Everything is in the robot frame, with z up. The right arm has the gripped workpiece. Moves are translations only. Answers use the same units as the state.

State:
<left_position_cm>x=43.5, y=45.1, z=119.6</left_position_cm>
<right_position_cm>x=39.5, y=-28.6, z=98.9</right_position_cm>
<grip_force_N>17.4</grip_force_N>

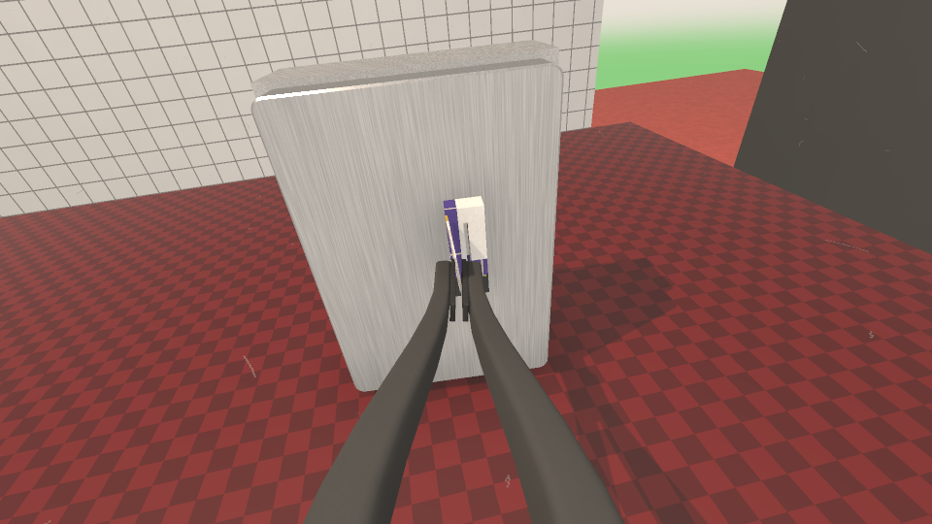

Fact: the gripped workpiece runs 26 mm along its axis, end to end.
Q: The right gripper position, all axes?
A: x=39.5, y=-28.6, z=98.9
